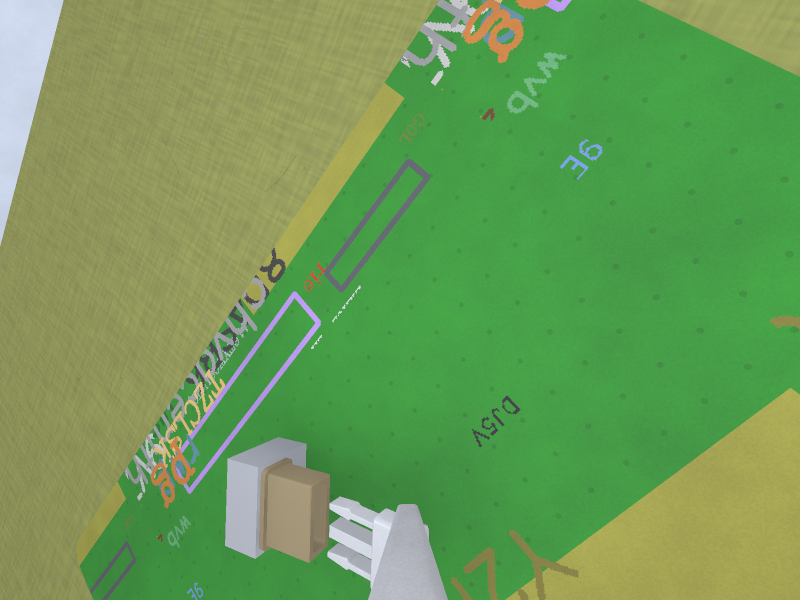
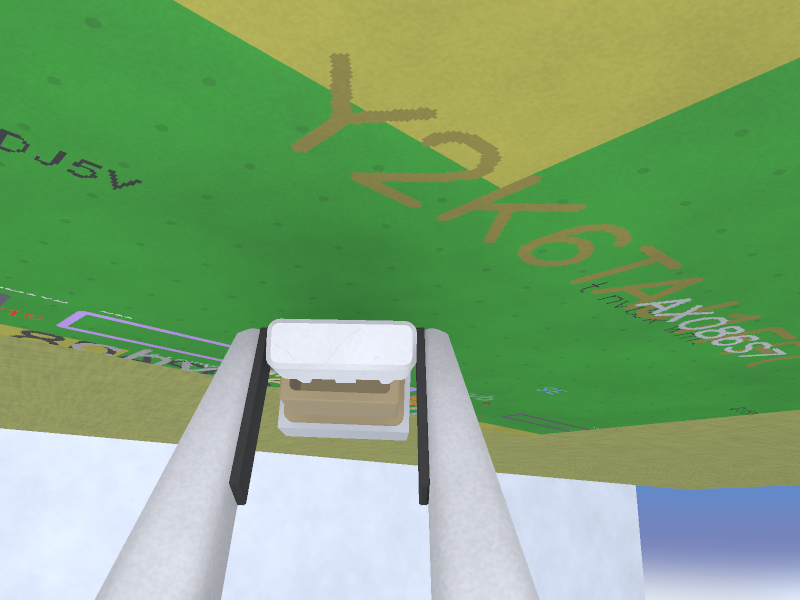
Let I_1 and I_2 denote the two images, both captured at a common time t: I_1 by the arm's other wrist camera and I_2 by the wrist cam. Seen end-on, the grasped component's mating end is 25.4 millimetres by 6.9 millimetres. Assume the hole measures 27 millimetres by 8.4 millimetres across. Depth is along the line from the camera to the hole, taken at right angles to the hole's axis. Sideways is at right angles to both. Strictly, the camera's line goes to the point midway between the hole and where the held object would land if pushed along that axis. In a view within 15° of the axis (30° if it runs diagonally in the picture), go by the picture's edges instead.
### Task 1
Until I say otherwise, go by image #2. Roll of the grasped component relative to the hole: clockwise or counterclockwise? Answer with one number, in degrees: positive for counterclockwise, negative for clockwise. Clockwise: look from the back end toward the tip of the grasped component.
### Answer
1.9
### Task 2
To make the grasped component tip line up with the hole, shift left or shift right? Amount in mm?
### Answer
Left, 2.0 mm
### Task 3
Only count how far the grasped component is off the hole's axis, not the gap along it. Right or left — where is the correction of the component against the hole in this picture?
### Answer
Left
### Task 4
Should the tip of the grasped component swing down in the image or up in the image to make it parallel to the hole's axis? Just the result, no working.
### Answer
Down
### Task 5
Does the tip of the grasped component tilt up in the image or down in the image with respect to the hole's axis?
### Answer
Up
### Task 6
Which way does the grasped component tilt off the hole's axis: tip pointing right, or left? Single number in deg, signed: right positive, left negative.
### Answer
-2.0
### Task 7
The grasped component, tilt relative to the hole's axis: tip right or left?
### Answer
Left
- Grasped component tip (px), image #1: (334, 526)
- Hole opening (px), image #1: (320, 517)
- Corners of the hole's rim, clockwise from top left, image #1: (314, 489), (327, 481), (325, 543), (312, 554)
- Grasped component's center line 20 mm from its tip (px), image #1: (372, 545)
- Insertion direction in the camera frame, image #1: [-0.90, -0.02, 0.44]
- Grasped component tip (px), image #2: (346, 369)
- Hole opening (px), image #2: (340, 376)
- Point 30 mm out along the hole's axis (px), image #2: (332, 346)
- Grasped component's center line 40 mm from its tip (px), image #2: (342, 345)
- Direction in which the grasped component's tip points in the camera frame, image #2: [-0.06, 0.22, 0.97]
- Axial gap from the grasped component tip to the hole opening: 7.3 mm
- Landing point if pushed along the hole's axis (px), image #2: (347, 376)
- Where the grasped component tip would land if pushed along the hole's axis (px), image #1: (320, 521)
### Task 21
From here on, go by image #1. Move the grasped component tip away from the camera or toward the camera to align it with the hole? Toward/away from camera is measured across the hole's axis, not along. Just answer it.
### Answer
Toward
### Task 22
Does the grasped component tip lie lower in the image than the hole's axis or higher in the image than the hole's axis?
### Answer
Lower
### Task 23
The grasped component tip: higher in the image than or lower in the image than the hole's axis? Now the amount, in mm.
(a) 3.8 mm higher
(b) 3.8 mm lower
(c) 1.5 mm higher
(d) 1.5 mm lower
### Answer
d
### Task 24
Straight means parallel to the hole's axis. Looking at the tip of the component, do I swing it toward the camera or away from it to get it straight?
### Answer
Toward
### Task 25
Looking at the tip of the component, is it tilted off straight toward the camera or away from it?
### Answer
Away
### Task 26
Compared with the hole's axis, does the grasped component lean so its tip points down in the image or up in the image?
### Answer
Up
